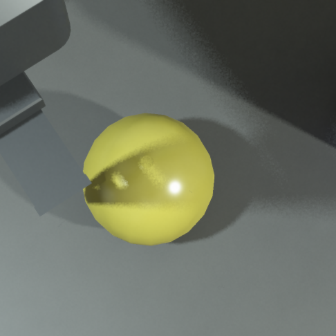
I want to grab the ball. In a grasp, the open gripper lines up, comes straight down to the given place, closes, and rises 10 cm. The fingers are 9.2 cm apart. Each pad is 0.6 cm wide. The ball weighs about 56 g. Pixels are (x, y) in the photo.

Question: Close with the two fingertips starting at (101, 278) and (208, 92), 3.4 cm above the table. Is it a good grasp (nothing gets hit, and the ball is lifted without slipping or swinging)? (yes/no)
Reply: yes
